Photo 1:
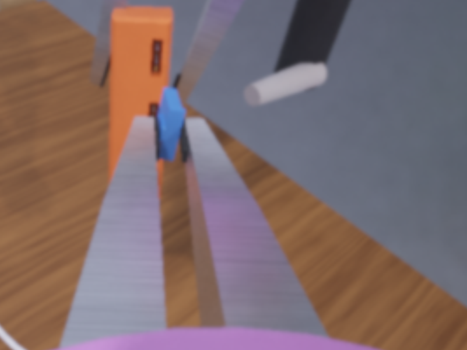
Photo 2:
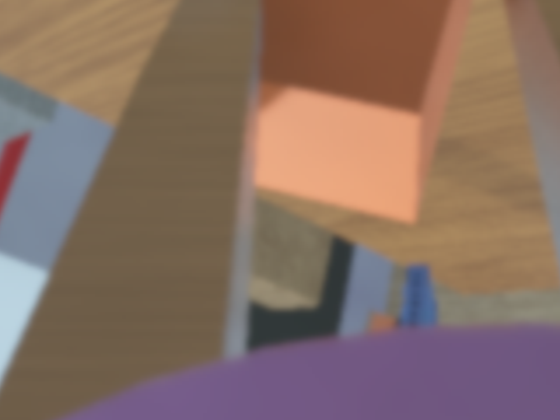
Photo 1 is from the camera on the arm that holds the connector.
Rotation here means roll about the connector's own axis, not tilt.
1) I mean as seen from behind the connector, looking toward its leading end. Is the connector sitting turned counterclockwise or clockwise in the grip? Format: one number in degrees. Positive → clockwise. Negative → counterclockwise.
8

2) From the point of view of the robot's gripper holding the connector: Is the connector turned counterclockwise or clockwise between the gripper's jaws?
Clockwise

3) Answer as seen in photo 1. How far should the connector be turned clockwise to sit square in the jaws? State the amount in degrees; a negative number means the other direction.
-8

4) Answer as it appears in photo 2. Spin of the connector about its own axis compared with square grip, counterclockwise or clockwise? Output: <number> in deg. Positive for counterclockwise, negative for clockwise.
8

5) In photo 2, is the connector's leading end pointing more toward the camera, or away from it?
Toward
